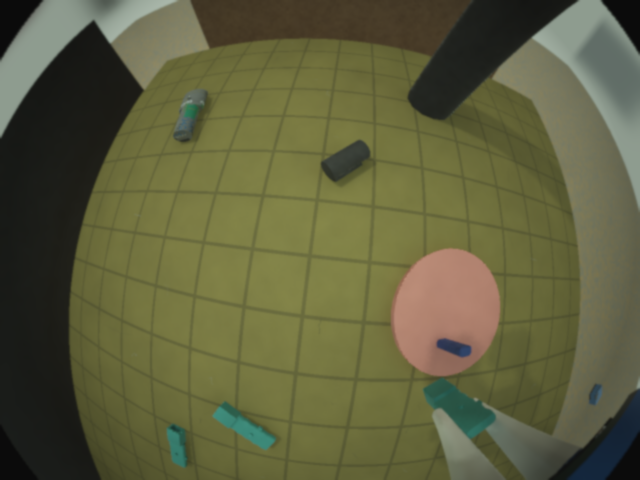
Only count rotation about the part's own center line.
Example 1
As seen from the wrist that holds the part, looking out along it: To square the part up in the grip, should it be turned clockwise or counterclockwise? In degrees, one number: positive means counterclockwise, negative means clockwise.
-21
